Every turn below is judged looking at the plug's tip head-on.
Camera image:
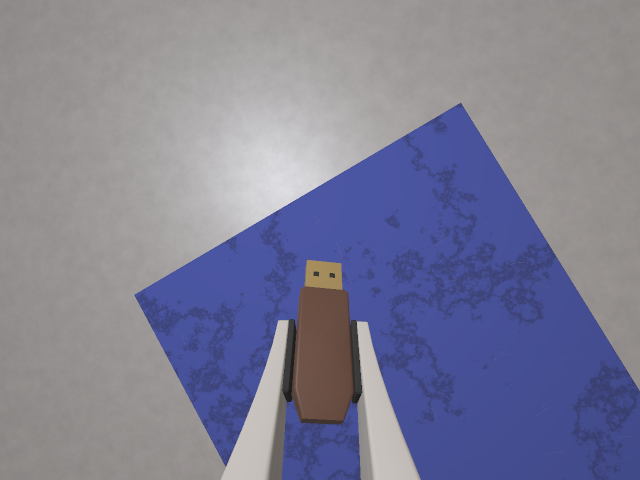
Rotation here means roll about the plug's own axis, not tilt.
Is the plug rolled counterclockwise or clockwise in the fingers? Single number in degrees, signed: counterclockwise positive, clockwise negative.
8
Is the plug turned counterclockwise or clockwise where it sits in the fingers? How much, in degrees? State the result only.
counterclockwise, 8°
